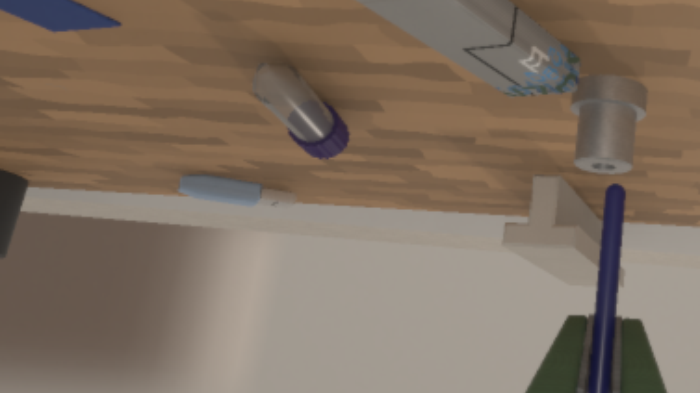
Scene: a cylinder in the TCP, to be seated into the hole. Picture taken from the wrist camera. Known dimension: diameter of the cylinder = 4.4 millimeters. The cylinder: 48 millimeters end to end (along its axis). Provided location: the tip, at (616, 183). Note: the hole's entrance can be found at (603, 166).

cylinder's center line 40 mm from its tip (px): (599, 377)
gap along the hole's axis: 3.8 mm
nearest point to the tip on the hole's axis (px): (601, 183)
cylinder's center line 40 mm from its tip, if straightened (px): (599, 377)
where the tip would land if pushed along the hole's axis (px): (617, 166)
